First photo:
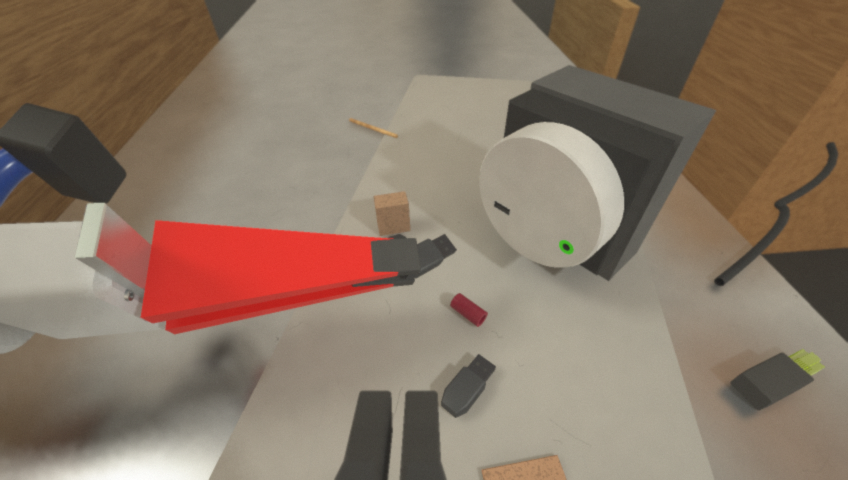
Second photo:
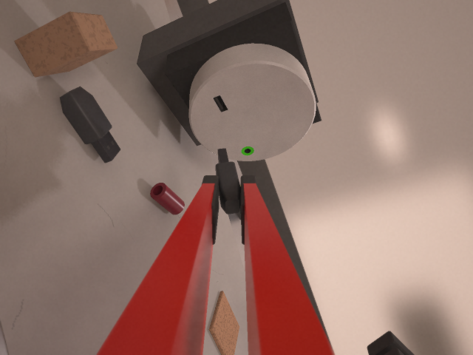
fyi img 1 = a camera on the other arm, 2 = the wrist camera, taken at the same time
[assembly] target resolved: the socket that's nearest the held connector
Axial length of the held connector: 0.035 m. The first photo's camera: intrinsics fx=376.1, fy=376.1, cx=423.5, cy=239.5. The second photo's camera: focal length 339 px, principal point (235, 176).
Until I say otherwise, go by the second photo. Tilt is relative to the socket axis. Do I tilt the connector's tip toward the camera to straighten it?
Yes.
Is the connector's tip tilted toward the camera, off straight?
No.
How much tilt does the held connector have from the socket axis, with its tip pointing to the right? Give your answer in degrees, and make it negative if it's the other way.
-6
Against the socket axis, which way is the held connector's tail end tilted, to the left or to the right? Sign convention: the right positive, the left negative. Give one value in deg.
6
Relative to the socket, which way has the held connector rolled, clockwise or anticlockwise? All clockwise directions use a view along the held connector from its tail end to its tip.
clockwise
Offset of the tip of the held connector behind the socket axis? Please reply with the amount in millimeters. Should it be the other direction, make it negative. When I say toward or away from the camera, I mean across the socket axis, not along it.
0
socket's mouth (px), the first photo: (501, 207)
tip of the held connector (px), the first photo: (449, 243)
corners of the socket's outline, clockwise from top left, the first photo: (494, 200), (510, 209), (509, 215), (493, 206)
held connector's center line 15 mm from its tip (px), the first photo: (430, 253)
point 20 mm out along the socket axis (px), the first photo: (480, 222)
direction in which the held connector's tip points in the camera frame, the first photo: [0.76, -0.38, 0.53]
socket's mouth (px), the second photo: (220, 103)
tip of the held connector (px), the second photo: (222, 156)
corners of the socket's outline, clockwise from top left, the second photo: (212, 97), (219, 95), (228, 109), (221, 112)
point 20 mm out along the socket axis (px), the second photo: (221, 125)
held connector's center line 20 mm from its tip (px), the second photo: (227, 183)
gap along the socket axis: 45 mm
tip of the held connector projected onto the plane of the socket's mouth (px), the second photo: (219, 103)
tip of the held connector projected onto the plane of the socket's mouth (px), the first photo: (501, 208)
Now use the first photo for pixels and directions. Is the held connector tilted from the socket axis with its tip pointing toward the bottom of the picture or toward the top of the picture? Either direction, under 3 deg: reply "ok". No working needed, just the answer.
down
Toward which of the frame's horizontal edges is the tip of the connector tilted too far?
Toward the bottom edge
